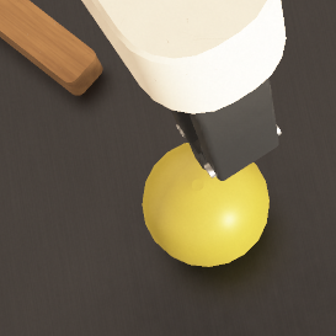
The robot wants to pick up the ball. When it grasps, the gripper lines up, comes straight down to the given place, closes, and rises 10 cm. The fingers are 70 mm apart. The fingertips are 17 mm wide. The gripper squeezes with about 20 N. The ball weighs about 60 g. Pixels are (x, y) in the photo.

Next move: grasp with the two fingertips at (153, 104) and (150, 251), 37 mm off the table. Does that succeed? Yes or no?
No
